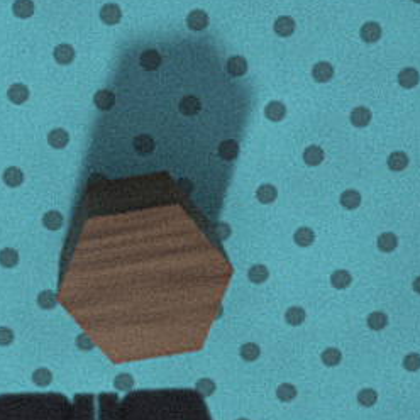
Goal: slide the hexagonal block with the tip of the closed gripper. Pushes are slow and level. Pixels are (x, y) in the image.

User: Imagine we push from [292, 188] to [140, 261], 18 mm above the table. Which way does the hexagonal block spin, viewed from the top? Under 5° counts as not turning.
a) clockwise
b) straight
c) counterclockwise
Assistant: b
